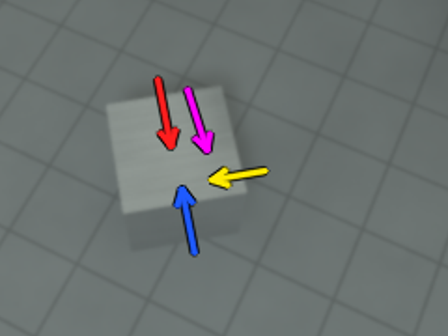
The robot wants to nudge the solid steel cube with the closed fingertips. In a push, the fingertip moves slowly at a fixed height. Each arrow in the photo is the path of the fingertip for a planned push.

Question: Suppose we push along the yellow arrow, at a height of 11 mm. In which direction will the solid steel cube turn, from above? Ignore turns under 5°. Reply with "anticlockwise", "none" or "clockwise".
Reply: none
